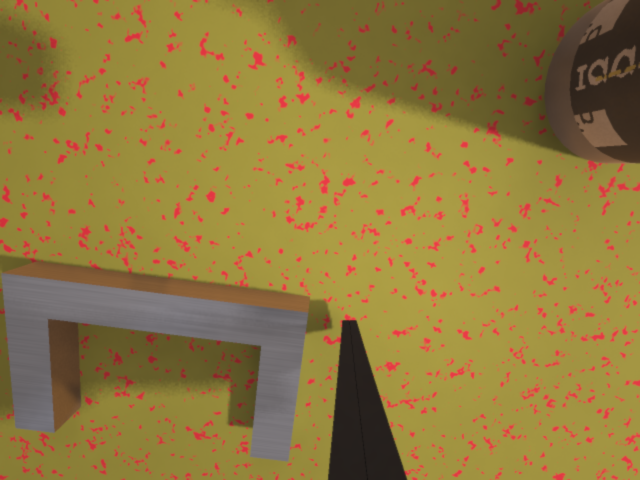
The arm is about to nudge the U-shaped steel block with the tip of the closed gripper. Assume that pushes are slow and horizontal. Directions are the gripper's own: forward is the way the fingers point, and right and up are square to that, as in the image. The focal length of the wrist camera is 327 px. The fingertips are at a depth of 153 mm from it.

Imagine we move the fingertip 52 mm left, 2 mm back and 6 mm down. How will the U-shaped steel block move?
It slides along with almost no turn.

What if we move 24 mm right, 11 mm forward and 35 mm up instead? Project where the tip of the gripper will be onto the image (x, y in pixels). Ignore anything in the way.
(403, 253)
